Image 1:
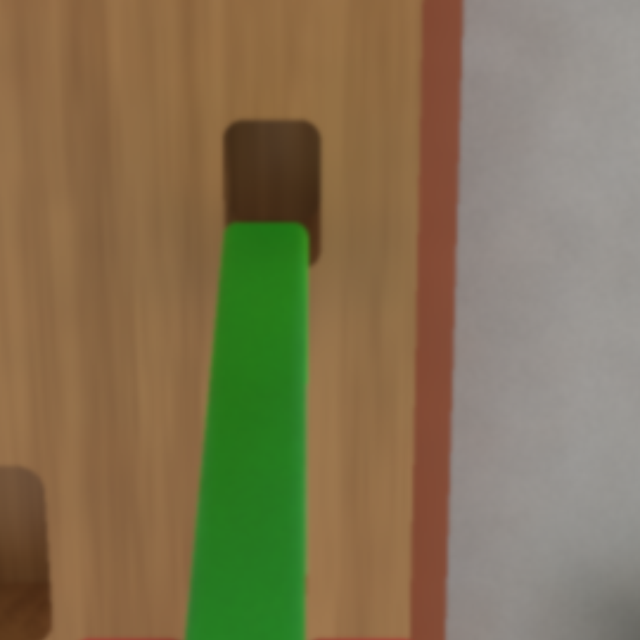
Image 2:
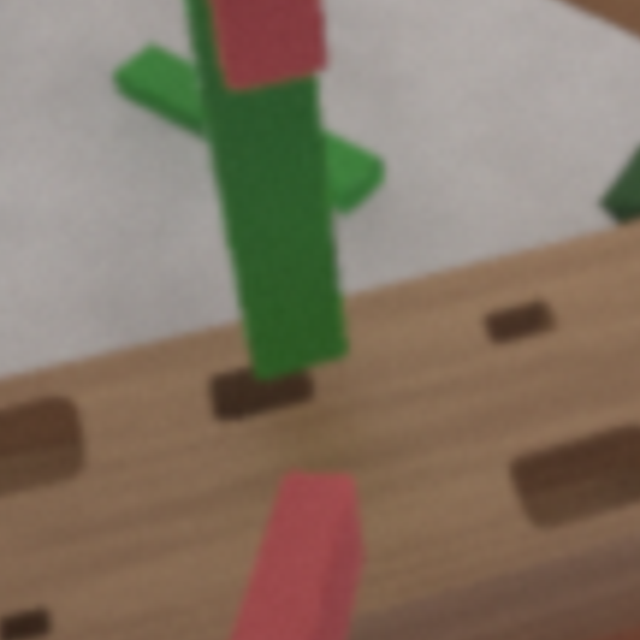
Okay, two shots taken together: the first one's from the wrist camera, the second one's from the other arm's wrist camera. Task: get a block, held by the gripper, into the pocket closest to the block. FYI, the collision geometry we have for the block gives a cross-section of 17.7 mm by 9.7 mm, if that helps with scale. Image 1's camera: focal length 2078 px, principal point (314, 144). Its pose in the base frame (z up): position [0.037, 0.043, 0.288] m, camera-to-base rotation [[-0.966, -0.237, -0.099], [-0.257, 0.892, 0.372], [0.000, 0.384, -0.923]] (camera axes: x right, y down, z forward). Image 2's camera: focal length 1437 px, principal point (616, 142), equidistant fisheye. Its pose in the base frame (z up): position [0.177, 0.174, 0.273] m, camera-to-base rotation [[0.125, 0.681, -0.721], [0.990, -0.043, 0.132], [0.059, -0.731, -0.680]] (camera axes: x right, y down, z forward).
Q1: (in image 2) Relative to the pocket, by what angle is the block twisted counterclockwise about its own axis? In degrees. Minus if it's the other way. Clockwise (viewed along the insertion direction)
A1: 0
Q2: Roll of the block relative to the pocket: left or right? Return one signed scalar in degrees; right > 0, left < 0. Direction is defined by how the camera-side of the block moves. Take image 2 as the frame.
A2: 0
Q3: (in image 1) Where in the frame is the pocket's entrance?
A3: (272, 195)
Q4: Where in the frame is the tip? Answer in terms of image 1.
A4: (265, 288)
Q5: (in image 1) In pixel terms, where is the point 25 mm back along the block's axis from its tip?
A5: (260, 394)
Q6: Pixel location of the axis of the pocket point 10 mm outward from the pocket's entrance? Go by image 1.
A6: (270, 231)
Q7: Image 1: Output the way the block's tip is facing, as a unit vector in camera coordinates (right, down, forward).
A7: [0.00, -0.38, 0.92]
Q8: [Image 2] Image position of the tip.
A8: (298, 352)
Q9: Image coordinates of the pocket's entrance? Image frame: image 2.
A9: (260, 388)
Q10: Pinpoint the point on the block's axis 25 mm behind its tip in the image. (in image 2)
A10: (283, 258)
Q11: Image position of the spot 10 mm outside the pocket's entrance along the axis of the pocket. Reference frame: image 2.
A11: (253, 354)
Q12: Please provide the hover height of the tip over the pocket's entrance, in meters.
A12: 0.0084
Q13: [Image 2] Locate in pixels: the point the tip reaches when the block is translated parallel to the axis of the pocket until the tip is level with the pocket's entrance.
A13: (303, 380)
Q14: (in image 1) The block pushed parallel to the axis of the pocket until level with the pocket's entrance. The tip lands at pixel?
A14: (267, 256)
